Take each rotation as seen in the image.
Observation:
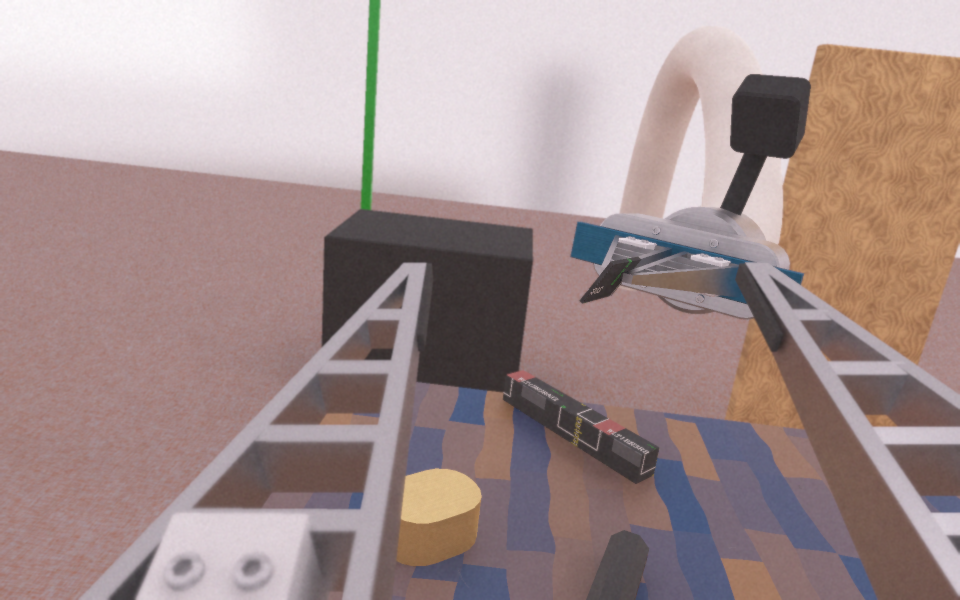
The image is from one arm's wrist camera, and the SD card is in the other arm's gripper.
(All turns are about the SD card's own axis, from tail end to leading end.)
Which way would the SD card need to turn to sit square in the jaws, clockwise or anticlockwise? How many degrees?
Anticlockwise, 28 degrees
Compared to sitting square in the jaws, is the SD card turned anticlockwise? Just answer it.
No
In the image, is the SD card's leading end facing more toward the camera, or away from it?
Toward
